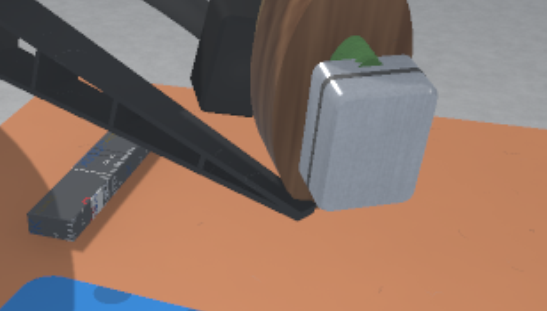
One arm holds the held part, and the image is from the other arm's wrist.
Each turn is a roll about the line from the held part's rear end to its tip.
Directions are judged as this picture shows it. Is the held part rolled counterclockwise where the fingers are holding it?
Yes

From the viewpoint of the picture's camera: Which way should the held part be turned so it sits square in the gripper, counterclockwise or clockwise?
Clockwise
